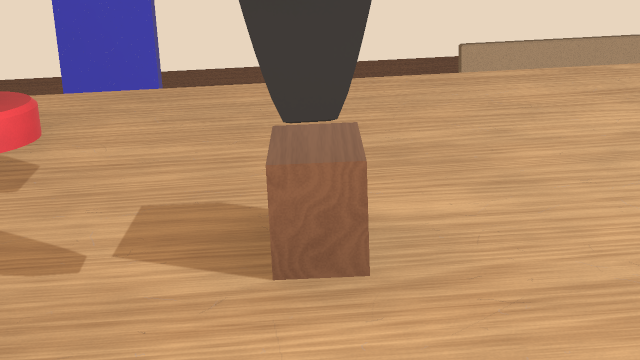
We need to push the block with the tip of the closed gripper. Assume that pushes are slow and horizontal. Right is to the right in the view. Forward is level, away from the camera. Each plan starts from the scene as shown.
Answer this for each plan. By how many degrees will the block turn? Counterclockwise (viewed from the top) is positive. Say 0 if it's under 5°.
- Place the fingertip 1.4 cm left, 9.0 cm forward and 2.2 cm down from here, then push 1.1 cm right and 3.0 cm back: 0
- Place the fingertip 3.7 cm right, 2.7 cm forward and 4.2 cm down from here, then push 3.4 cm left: -42
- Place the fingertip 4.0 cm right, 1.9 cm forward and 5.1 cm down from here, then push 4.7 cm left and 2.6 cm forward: -32
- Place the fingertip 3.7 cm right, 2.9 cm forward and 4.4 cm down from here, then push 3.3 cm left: -38
